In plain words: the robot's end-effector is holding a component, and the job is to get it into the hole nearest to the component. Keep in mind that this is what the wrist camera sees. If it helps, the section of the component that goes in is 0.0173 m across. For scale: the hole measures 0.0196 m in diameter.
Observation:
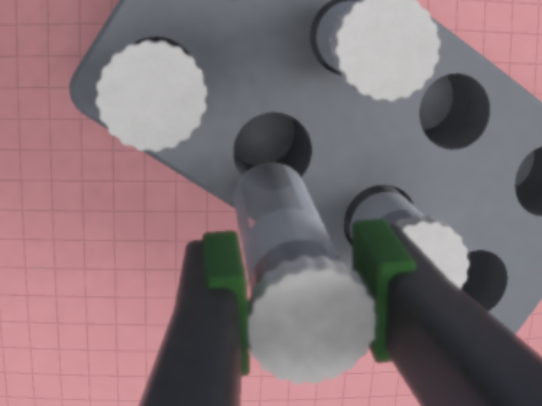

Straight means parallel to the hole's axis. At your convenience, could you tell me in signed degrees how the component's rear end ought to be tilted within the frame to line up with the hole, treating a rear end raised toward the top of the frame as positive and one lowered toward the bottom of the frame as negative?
+5°

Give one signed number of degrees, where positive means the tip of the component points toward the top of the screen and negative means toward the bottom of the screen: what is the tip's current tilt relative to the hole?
5

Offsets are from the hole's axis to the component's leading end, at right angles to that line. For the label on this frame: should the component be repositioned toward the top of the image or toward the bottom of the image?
Top

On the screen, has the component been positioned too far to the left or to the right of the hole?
It has been positioned too far to the left.

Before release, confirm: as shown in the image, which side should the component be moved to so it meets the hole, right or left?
Right

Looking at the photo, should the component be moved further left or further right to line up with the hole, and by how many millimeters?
Further right, 1.5 mm
